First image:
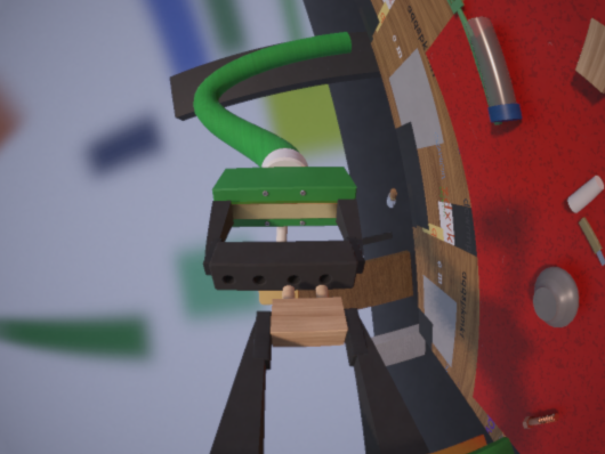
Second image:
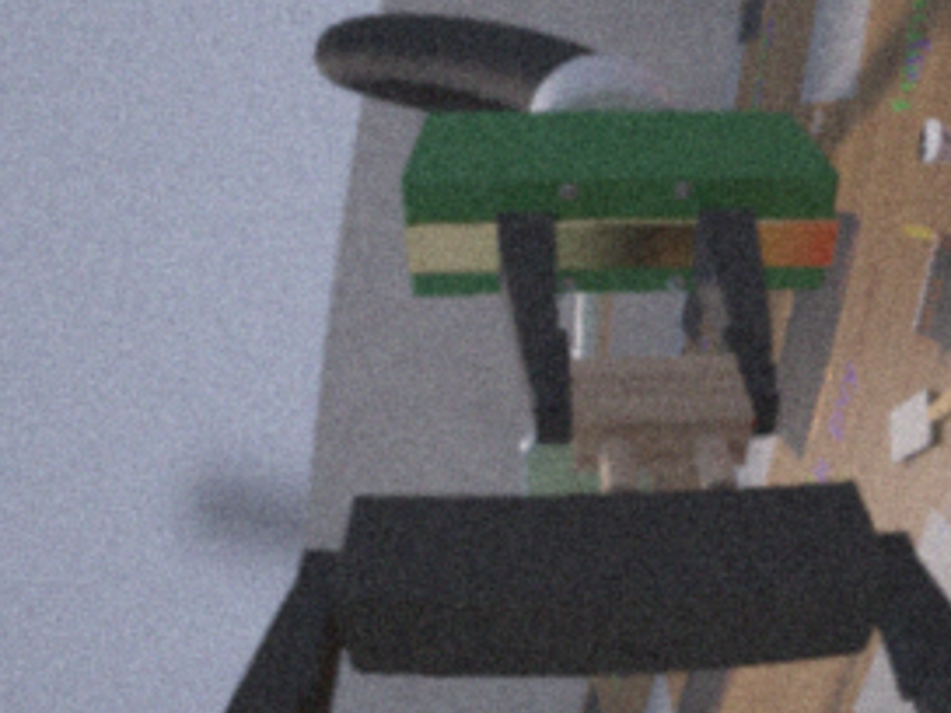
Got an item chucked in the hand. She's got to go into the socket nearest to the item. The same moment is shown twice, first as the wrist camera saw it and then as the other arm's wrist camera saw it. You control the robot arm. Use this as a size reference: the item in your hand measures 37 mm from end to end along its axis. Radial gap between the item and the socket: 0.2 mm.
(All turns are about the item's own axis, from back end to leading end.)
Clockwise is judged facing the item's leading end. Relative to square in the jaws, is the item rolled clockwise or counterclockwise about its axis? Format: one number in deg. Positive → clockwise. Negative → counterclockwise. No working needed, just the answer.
0.0
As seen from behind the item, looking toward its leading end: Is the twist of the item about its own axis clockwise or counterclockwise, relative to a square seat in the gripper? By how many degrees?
0.0 deg
